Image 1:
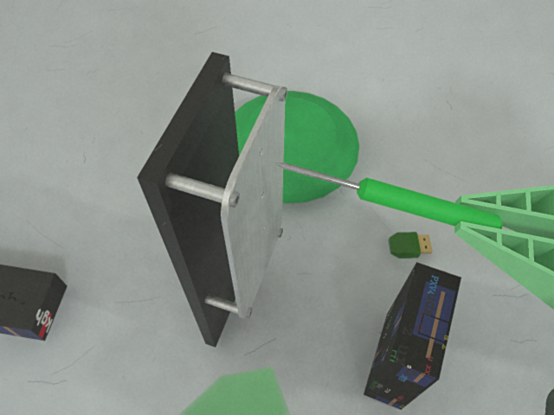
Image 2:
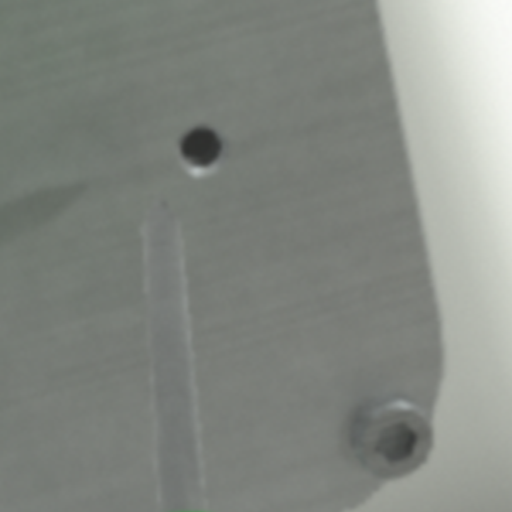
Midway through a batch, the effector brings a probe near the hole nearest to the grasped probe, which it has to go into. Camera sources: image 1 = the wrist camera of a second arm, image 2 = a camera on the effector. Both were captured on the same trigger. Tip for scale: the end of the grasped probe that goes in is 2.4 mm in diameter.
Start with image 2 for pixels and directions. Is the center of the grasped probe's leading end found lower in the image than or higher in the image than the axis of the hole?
lower

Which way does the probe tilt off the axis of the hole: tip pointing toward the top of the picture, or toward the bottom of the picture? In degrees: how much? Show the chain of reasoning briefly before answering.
Tip at (159, 198)
20 mm back along its center line: (173, 387)
If it were straight, that would be at (233, 327)
The difference has a component of 59.8 px toward the bottom of the picture
At about 17.59 px/mm, that's 59.8 / 17.59 = 3.4 mm
Its tail end leans asin(3.4 / 20) = 10° that way, so its tip points toward the top of the picture
Final answer: 10 deg up
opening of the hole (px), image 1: (261, 152)
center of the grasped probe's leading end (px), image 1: (275, 163)
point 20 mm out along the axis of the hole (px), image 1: (311, 166)
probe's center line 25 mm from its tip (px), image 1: (337, 180)
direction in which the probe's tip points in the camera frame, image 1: [-0.96, -0.27, -0.07]
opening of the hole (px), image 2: (202, 149)
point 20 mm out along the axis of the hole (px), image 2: (280, 263)
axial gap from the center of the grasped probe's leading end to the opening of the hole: 5.7 mm
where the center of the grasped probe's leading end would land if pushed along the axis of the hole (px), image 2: (142, 168)
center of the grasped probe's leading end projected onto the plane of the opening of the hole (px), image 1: (261, 159)

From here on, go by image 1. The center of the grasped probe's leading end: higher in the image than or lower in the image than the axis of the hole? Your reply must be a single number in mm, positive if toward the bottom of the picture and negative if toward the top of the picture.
2.4

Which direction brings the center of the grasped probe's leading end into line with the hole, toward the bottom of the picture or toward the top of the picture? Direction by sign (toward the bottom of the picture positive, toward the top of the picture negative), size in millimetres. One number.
-2.4

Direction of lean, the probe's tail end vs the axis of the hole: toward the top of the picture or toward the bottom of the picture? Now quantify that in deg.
0 deg

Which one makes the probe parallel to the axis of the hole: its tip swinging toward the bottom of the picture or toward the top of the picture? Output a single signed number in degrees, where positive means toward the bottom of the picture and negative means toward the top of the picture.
0
